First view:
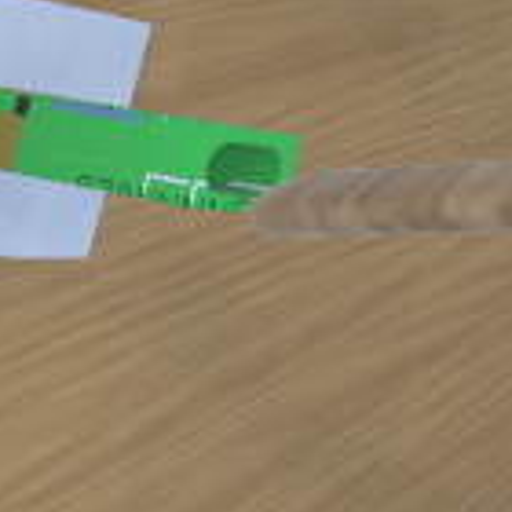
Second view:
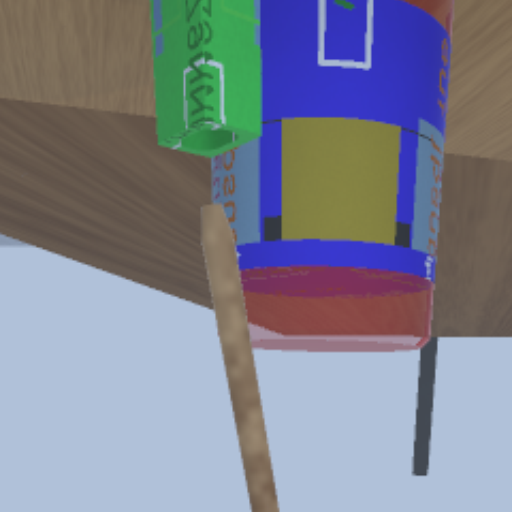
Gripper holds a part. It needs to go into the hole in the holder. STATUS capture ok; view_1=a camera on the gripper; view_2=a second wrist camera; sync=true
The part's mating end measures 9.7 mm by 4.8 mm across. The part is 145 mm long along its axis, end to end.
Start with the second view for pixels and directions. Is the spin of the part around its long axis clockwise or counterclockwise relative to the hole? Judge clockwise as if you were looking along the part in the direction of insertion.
counterclockwise
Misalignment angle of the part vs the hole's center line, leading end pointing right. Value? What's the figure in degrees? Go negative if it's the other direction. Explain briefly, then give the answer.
Leading end at x=212, y=207
30 mm back along its center line: x=249, y=421
If it were straight, that would be at x=219, y=424
The difference has a component of 30.9 px right
At about 6.12 px/mm, that's 30.9 / 6.12 = 5.0 mm
Its rear end leans asin(5.0 / 30) = 10° that way, so its leading end points left
So: -10
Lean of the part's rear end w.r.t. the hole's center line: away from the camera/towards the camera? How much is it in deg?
away, 4 deg
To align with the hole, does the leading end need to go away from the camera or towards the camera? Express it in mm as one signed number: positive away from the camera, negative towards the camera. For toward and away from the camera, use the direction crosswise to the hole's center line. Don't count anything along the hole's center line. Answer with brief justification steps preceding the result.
The second view: leading end at x=212, y=207, hole at x=208, y=139
The first view: leading end at x=265, y=205, hole at x=245, y=170
Let g be the gap along the axis, d the offset away from the second view's camera, and s the offset to the right in the second view
s ≈ 0.2 mm
In the second view it looks 7.8 mm out along the axis: 0.97 g + 0.26 d = 7.8
In the first view it looks 3.3 mm across the axis (down is positive): -0.57 d - 0.82 s = 3.3
Solving: g = 9.7 mm, d = -6.1 mm
So: 6.1
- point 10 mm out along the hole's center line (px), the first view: x=309, y=182
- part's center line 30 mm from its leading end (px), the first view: x=489, y=195
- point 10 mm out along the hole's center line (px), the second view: x=211, y=218
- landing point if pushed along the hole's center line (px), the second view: x=209, y=125
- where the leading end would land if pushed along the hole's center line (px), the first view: x=201, y=193
